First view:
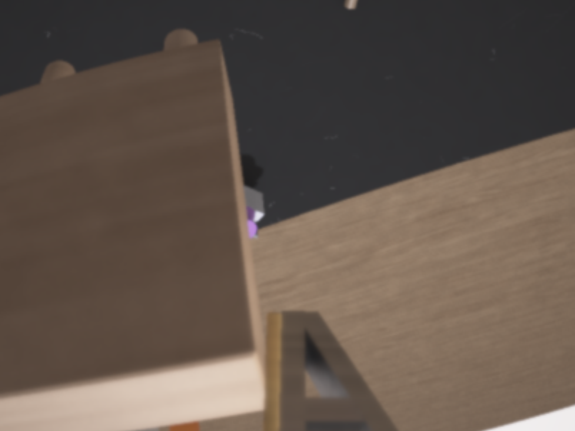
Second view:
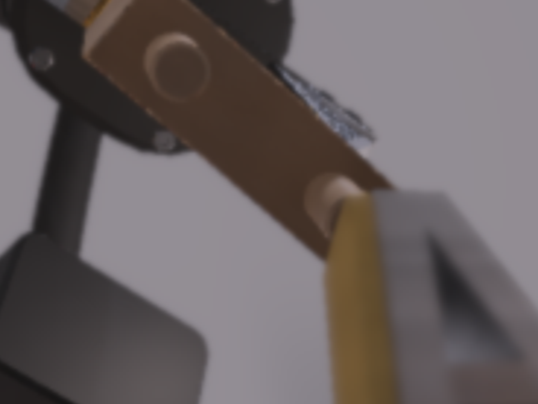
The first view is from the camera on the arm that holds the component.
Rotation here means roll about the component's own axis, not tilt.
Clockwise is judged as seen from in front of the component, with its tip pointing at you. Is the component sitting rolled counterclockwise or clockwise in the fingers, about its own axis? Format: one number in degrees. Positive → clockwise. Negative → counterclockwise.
+6

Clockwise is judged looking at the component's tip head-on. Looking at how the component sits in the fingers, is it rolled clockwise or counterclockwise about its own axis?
clockwise
